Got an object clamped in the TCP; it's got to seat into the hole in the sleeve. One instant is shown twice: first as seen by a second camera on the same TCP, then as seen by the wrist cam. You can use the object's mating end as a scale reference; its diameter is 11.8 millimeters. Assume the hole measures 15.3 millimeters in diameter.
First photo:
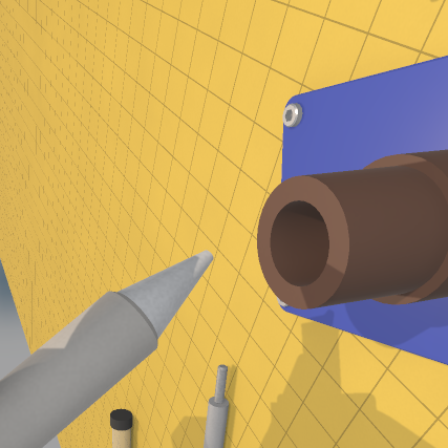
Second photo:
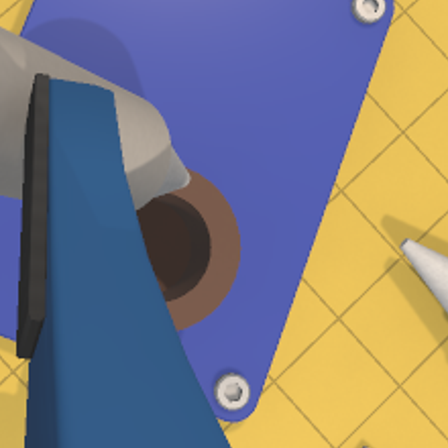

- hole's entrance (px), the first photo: (297, 244)
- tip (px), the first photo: (208, 255)
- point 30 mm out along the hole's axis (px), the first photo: (142, 264)
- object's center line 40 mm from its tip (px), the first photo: (48, 390)
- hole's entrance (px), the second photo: (156, 246)
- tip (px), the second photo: (181, 178)
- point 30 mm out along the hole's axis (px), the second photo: (188, 246)
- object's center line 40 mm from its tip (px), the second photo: (16, 120)
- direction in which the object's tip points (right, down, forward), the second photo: [0.41, 0.18, 0.89]
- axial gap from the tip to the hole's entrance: 12.6 mm
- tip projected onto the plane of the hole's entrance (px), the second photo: (168, 184)
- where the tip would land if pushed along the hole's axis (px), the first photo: (266, 247)
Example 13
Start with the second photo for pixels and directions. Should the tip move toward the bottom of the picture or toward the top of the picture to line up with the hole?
down
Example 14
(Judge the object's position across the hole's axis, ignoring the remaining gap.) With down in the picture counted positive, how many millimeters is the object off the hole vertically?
-8.6 mm
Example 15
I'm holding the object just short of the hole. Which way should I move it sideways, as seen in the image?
Left.
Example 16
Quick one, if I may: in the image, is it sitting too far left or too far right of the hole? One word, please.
right
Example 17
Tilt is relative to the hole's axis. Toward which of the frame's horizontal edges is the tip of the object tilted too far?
Toward the bottom edge
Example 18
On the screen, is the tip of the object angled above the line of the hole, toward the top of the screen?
No
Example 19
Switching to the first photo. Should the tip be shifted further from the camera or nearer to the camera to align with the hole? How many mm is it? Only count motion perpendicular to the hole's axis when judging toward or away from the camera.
nearer, 8.8 mm
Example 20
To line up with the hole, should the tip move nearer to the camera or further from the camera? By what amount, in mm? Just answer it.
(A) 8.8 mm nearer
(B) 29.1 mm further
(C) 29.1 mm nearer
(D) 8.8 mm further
A
